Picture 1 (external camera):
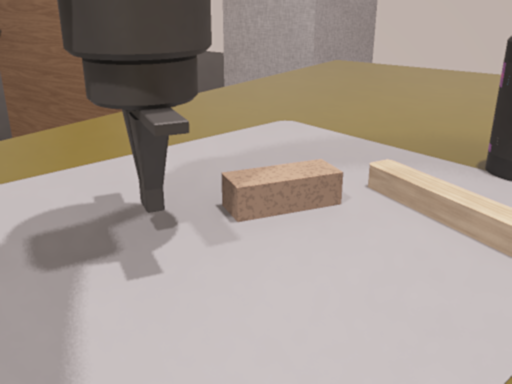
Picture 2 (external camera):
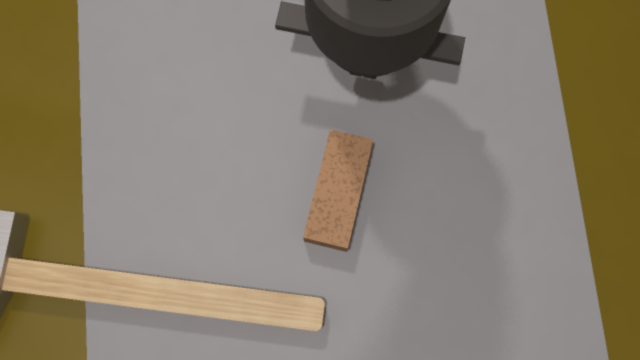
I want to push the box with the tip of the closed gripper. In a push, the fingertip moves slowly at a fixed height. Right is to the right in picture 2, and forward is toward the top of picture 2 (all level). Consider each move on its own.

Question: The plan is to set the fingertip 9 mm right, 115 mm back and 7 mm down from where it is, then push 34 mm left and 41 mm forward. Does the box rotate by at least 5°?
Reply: Yes

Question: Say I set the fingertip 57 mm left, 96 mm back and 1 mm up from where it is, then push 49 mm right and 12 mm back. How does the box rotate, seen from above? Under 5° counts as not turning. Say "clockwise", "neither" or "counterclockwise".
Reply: counterclockwise

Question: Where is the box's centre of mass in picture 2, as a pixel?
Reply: (338, 191)

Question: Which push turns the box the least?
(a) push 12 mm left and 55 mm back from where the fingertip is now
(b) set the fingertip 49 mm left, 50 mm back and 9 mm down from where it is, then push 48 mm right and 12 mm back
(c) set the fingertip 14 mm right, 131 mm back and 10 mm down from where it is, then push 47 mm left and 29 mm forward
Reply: (a)

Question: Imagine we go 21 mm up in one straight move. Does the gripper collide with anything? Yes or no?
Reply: No

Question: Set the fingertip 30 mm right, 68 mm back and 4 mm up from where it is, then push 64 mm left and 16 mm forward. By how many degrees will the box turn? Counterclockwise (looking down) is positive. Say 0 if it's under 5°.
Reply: 54

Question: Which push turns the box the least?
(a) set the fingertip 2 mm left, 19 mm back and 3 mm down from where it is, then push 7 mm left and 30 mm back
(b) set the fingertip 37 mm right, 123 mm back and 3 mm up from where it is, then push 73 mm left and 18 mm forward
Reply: (a)

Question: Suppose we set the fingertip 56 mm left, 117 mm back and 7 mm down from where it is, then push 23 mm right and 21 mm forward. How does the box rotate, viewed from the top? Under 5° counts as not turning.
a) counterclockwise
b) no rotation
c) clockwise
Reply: a

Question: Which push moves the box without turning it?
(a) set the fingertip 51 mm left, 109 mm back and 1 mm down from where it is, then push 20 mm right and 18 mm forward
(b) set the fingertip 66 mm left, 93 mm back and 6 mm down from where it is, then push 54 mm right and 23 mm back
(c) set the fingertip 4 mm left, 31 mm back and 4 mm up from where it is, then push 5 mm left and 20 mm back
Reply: (c)

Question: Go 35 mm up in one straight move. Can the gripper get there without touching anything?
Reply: Yes.

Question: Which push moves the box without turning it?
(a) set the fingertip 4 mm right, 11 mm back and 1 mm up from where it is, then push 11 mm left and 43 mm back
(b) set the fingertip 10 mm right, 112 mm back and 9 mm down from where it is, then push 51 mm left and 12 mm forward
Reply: (a)
